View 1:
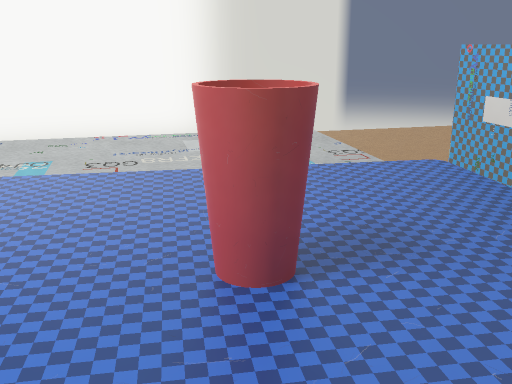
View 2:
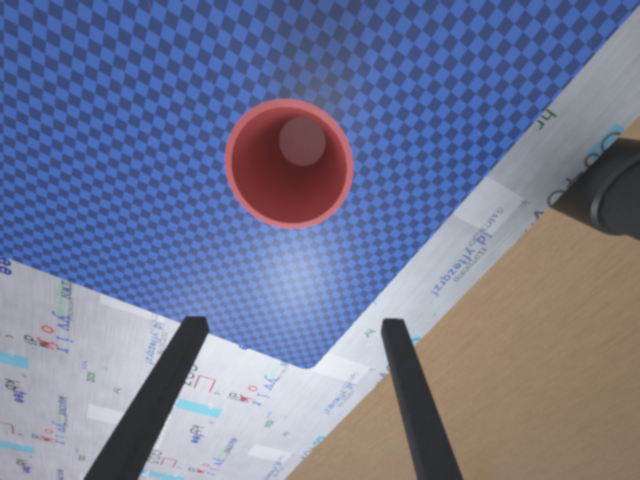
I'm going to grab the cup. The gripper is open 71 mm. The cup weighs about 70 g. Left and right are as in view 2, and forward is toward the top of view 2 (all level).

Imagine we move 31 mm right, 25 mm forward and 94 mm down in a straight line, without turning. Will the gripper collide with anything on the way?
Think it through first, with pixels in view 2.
Path of the gripper's tip: [294, 325] to [350, 192]
Height above the table: 181 mm to 87 mm
After 73 mm, a finger hits the cup at [267, 222].
Answer: Yes
